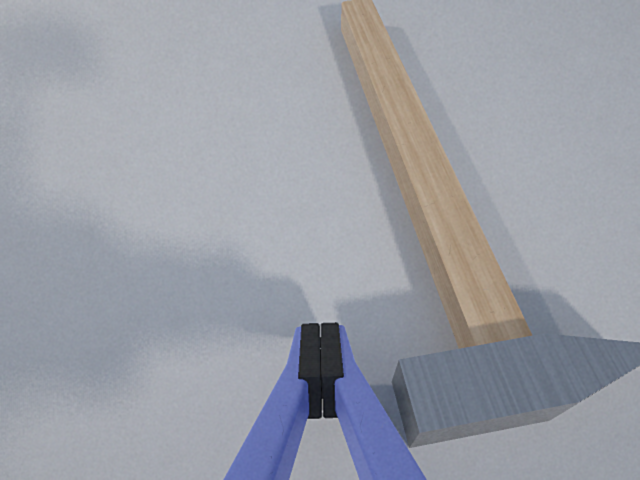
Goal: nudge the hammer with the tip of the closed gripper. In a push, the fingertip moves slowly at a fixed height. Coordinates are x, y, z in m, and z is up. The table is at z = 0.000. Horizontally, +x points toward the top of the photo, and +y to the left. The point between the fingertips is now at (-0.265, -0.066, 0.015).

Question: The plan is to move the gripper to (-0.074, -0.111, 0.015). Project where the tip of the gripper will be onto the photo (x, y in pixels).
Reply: (393, 45)

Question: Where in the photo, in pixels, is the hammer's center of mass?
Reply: (485, 331)

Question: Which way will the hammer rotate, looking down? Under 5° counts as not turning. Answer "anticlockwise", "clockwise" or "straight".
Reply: clockwise

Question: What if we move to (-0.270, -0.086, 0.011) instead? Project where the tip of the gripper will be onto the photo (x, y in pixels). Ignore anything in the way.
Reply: (374, 358)

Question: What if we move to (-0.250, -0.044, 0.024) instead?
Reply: (260, 293)

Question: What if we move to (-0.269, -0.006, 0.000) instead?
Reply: (167, 368)
